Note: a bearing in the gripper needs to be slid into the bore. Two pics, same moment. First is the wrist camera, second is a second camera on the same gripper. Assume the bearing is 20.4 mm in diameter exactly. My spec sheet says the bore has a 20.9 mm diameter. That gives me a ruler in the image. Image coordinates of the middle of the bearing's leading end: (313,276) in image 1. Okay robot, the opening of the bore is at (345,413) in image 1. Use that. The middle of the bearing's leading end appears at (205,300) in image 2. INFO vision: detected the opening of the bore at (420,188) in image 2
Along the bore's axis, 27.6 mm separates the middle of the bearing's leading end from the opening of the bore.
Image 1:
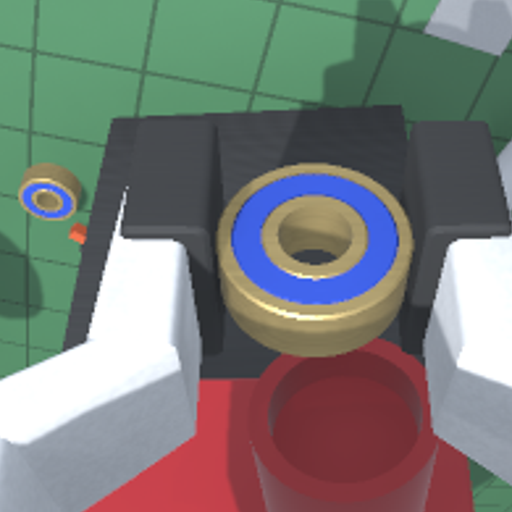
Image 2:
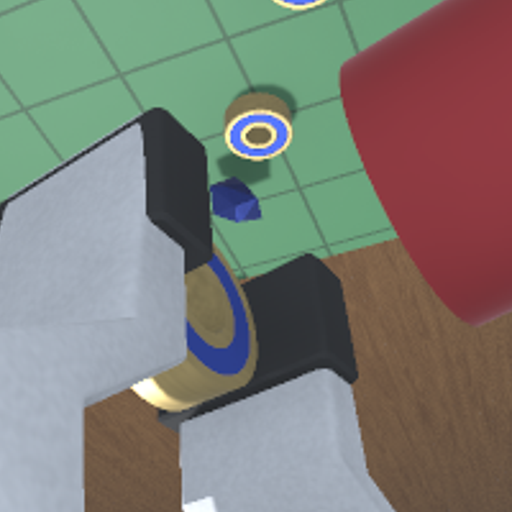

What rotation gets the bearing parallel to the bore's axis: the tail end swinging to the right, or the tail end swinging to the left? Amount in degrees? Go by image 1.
left, 3.5°

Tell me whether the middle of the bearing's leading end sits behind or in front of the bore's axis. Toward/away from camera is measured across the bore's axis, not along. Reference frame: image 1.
behind

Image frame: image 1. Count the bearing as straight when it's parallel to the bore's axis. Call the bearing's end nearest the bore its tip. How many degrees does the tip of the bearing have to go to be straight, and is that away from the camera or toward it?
2.5°, toward the camera

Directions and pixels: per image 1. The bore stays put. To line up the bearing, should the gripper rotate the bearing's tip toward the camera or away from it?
Rotate the tip 2.5° toward the camera.
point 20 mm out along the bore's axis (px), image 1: (344,333)
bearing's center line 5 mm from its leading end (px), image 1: (314,250)
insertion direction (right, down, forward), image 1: [0.06, 0.76, 0.64]
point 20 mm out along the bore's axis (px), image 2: (243,279)
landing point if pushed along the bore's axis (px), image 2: (431,185)
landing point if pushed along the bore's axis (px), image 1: (320,396)

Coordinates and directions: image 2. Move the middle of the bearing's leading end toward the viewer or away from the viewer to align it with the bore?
toward
